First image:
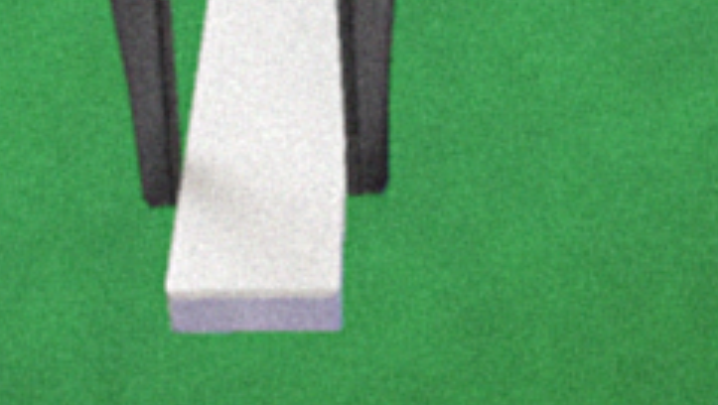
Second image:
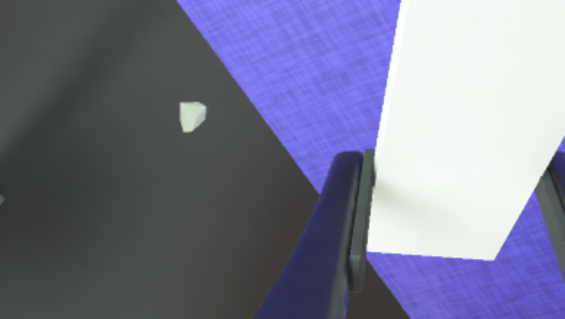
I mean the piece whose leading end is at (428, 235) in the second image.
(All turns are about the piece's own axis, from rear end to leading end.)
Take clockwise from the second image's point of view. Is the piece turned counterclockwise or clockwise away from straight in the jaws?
Clockwise

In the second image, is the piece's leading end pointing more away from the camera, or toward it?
Away
